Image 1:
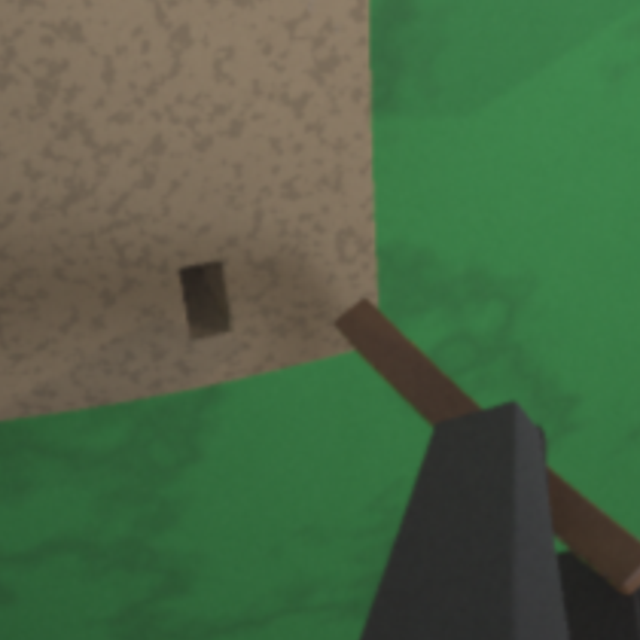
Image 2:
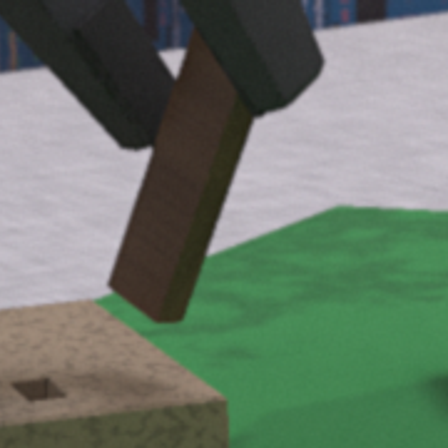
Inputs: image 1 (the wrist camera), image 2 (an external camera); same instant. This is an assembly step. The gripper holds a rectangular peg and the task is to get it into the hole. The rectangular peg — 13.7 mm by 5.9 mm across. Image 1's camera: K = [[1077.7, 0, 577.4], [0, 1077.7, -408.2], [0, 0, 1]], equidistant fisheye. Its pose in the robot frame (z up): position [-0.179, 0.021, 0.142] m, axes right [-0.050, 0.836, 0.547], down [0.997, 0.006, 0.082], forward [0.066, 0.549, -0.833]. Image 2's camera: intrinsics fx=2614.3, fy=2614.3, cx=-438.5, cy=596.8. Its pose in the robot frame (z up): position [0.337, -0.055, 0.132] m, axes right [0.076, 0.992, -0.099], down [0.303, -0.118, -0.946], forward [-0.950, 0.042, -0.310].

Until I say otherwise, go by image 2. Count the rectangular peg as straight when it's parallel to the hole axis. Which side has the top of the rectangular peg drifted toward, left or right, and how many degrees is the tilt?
Right, 19°

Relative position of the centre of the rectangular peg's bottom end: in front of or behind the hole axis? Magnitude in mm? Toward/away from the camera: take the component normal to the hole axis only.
5 mm behind

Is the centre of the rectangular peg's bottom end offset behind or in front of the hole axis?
Behind

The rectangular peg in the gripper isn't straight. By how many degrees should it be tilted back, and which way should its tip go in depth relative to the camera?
10°, tip toward the camera

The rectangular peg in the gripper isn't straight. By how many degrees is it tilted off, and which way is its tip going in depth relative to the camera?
10°, tip away from the camera

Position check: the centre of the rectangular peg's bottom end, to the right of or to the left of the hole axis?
Right

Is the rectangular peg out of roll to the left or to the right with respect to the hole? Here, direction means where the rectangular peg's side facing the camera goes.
Right

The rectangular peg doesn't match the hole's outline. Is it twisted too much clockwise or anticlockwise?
anticlockwise
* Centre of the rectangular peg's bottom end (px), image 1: [360, 324]
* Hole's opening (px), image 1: [206, 302]
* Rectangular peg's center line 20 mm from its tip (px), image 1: [462, 423]
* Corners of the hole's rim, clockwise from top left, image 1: [178, 269], [222, 260], [232, 333], [190, 341]
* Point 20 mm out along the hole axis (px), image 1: [253, 397]
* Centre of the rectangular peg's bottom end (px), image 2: [143, 305]
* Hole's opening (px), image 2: [38, 389]
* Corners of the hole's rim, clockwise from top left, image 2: [9, 381], [46, 377], [68, 396], [30, 401]
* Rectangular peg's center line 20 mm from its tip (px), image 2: [182, 192]
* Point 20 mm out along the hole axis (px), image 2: [33, 268]
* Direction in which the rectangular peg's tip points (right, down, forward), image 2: [-0.19, 0.84, 0.51]
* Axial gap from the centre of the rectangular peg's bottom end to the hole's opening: 12 mm
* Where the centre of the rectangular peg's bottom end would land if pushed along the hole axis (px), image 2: [146, 376]
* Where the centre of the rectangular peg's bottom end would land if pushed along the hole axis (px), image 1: [326, 274]
